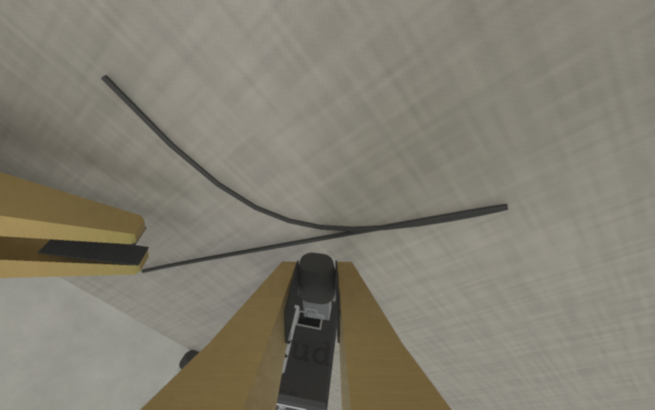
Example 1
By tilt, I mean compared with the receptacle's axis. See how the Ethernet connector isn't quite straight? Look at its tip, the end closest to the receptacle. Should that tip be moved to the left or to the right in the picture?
Left
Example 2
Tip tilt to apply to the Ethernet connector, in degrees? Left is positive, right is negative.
+8°
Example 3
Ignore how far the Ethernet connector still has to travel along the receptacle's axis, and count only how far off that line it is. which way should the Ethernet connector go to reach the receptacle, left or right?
left
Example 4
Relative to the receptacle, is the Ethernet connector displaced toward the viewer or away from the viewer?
Toward the viewer
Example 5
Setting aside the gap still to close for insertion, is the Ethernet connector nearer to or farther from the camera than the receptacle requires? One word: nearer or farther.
nearer
